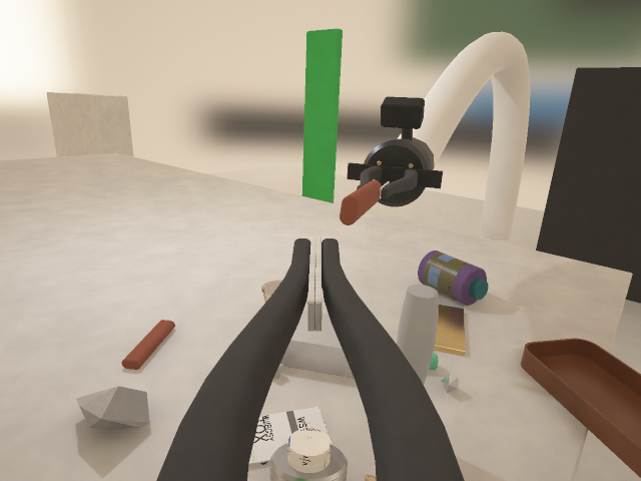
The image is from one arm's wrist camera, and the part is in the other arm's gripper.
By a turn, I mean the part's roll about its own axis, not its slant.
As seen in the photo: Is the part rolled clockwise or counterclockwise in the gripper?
clockwise
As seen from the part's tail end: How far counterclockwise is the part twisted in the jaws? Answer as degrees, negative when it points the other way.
5
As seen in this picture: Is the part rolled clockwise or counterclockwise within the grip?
clockwise
